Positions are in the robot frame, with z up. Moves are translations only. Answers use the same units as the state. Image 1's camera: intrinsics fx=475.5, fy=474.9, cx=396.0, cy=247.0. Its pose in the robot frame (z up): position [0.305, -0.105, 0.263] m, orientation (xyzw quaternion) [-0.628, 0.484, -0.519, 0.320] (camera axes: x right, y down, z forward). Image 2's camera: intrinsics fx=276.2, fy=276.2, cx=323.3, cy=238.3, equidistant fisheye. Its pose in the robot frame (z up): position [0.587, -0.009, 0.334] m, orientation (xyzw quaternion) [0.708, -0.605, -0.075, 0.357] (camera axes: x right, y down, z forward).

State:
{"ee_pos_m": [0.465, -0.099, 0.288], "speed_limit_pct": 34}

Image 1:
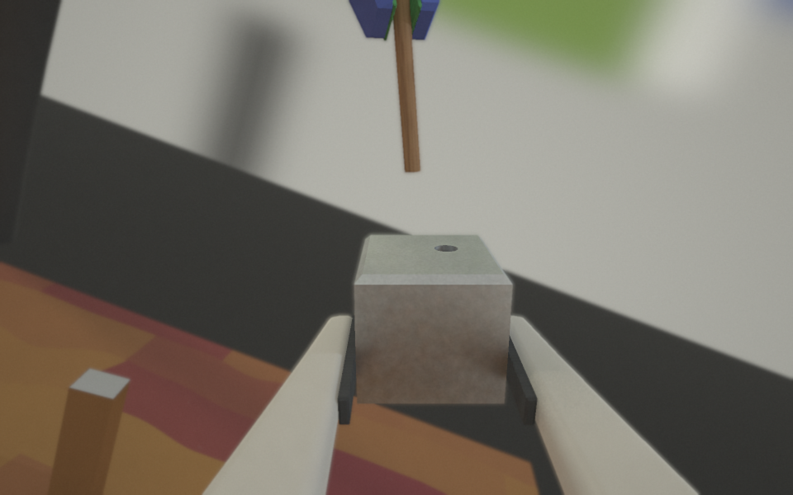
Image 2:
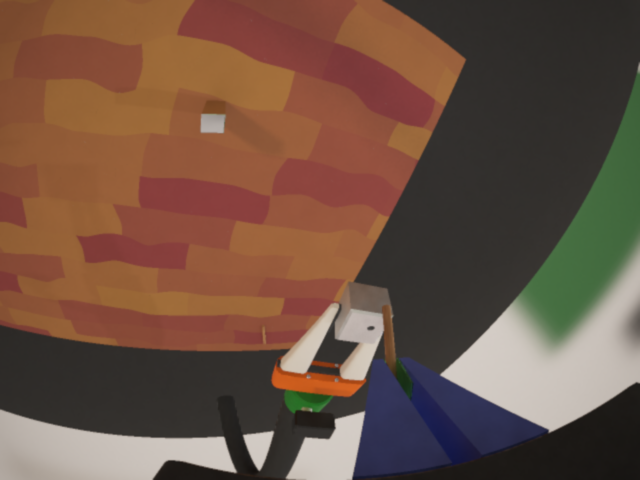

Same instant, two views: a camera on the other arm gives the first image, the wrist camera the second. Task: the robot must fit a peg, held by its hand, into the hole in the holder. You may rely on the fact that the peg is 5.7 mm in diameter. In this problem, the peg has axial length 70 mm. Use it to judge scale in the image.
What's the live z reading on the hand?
0.288
